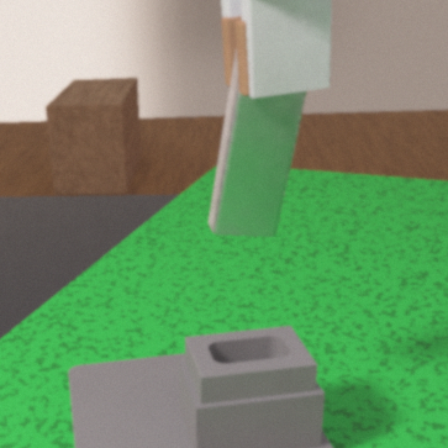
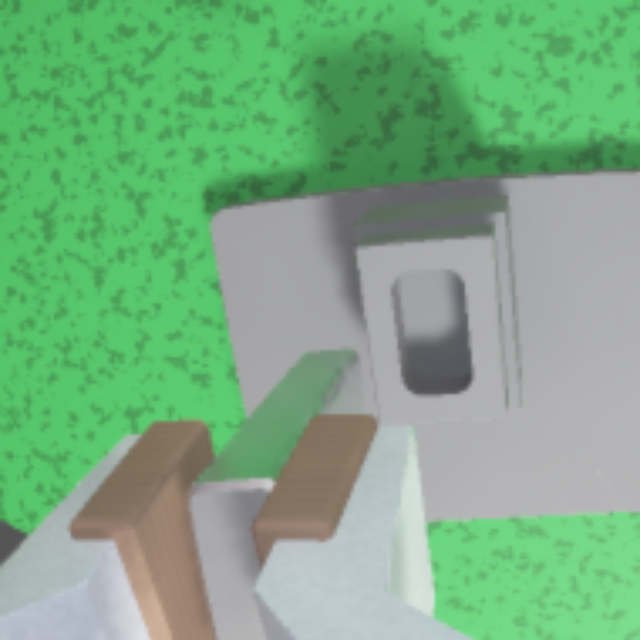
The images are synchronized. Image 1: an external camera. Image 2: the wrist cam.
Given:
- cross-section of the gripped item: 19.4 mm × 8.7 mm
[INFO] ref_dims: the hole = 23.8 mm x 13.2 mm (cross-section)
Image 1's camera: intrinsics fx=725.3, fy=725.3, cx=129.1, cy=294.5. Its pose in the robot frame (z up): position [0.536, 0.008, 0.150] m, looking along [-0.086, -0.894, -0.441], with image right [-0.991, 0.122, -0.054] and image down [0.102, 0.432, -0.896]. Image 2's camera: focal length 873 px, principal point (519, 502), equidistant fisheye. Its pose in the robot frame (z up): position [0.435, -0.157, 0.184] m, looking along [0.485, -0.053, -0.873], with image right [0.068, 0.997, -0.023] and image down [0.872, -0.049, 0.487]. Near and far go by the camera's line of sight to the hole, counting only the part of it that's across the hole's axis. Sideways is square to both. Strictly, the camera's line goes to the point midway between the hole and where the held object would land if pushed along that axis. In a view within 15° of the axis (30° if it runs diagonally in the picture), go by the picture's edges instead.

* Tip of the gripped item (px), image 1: (241, 230)
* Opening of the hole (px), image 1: (248, 349)
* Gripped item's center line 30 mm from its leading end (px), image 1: (260, 132)
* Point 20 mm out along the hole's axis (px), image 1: (249, 290)
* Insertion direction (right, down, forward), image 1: [0.05, 0.90, 0.44]
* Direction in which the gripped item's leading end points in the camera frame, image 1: [-0.09, 0.86, 0.50]
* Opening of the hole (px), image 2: (432, 333)
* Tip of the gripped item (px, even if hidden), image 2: (336, 415)
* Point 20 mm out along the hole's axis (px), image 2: (418, 373)
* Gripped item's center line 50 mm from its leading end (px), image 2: (261, 561)
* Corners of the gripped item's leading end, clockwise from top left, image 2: (304, 356), (355, 352), (367, 472), (318, 475)
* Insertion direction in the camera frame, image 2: [0.02, -0.49, 0.87]
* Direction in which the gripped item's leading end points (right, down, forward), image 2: [-0.06, -0.36, 0.93]
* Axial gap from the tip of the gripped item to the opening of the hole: 35 mm
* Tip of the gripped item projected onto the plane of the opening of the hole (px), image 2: (377, 337)
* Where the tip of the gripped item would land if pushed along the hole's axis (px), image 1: (240, 333)

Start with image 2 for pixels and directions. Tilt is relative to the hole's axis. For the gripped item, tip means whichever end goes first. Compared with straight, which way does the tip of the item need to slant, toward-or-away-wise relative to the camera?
Toward the camera

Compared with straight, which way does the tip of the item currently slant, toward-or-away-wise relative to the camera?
Away from the camera

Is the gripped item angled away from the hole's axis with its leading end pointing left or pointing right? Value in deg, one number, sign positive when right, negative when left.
-1

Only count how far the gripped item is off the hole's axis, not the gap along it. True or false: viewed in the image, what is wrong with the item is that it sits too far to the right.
False

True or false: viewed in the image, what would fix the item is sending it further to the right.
True

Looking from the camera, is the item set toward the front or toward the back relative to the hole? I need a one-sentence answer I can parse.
It is set toward the back.

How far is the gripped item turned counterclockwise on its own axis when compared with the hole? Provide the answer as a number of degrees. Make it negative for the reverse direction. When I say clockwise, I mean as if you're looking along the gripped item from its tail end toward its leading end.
-1

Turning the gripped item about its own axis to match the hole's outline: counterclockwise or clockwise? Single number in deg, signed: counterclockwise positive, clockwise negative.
1
